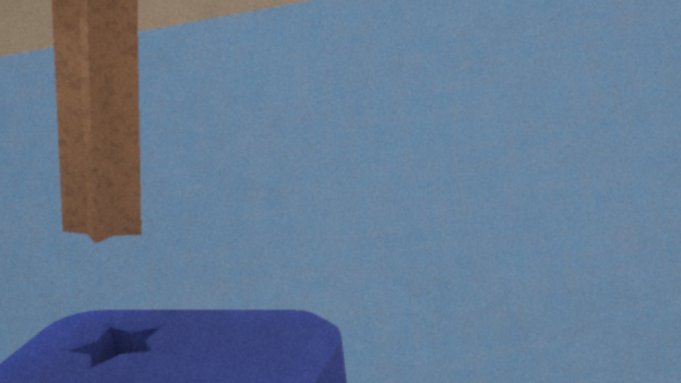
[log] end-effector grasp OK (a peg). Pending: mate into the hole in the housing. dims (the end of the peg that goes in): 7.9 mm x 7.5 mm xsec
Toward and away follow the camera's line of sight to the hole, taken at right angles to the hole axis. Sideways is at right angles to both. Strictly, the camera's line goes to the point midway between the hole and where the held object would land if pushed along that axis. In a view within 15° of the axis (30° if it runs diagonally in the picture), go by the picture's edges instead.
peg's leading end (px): (105, 228)
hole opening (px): (116, 342)
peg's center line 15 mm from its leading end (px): (101, 101)
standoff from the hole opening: 11.7 mm
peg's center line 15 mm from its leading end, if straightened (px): (78, 100)
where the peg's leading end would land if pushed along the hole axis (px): (124, 320)
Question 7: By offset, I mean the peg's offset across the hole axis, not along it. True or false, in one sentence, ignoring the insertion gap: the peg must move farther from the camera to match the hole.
False, it must not move farther from the camera.
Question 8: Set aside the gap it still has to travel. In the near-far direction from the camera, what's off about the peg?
It's too far from the camera.
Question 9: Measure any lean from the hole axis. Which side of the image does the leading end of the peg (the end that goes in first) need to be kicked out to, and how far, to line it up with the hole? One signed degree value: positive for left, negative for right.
-8°
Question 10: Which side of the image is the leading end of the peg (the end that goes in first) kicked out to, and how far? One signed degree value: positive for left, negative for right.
8°
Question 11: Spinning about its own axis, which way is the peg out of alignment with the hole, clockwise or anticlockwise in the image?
It's out anticlockwise.
